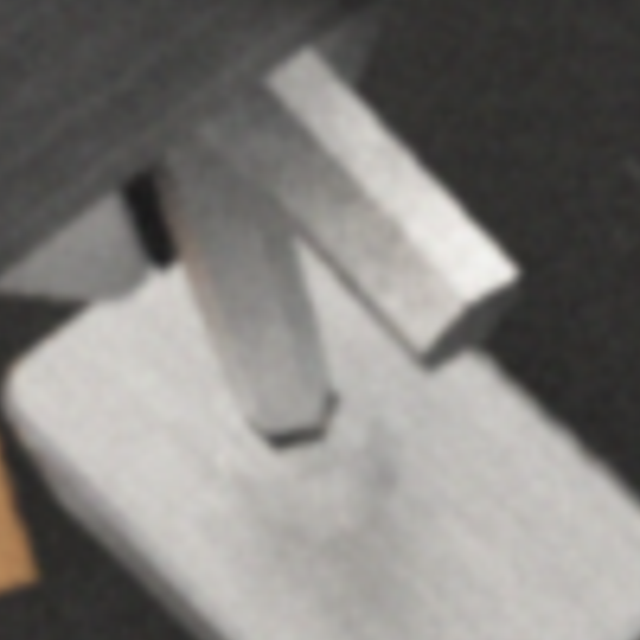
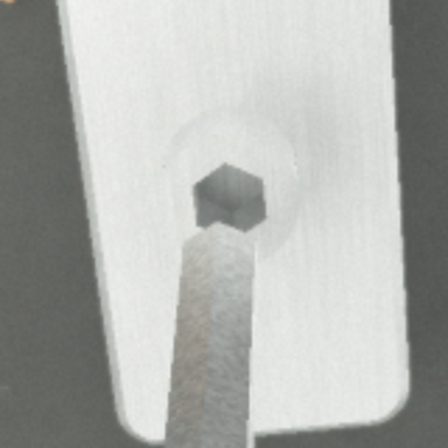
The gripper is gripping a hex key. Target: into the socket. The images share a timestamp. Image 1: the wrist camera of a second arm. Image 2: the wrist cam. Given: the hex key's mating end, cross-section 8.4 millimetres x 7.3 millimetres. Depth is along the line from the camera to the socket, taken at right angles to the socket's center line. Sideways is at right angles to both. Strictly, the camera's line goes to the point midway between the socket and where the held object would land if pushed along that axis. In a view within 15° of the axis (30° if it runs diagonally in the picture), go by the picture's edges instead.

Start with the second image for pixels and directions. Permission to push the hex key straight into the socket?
Not yet. Swing the hex key's back end 15° nearer to the camera, pivoting on its tip. Shift the hex key 0.7 mm to the right and 2.9 mm nearer to the camera. Then guide it straight in.
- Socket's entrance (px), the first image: (292, 409)
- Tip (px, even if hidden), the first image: (282, 390)
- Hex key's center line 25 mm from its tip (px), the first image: (250, 290)
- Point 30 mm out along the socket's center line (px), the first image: (204, 211)
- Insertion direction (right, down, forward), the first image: [0.03, 0.40, 0.91]
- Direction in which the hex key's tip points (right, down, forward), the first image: [-0.12, 0.18, 0.98]
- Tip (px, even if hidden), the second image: (221, 254)
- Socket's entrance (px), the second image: (229, 202)
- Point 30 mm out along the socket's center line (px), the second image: (228, 307)
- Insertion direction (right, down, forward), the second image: [0.02, -0.46, 0.89]
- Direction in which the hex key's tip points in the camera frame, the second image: [0.05, -0.68, 0.73]
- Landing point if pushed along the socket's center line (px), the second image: (222, 229)
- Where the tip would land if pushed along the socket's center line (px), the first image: (303, 437)
